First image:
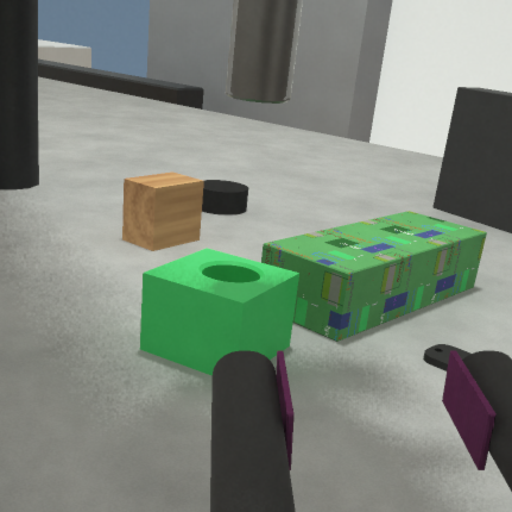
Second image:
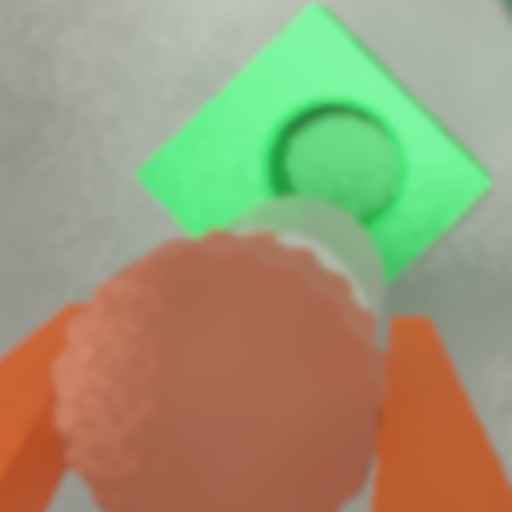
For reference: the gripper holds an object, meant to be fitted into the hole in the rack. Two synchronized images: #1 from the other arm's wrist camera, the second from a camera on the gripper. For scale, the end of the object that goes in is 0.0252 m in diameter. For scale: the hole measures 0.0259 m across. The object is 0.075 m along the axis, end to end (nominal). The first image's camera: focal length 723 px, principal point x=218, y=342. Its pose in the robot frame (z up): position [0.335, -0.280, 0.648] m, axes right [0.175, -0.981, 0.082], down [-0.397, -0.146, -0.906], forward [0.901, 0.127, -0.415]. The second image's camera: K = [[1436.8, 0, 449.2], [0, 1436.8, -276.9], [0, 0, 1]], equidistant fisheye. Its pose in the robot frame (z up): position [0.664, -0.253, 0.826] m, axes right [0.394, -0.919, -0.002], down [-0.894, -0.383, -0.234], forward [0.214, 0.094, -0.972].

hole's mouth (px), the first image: x=231, y=271
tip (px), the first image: x=257, y=98
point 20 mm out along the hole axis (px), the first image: x=235, y=226
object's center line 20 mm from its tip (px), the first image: x=263, y=42
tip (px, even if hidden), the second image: x=297, y=280
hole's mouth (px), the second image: x=333, y=170
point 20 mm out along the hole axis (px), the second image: x=324, y=178
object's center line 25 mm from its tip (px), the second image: x=276, y=312
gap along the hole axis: 73.8 mm
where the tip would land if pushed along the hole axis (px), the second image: x=337, y=224
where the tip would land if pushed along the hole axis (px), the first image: x=239, y=279

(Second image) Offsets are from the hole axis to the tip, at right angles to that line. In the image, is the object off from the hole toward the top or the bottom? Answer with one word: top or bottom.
bottom

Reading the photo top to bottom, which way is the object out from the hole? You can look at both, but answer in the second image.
Toward the bottom

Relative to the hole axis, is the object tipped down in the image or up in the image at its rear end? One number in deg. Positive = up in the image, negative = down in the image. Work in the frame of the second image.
-1

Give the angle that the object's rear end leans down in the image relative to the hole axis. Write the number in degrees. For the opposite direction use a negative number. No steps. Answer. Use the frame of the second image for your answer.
1
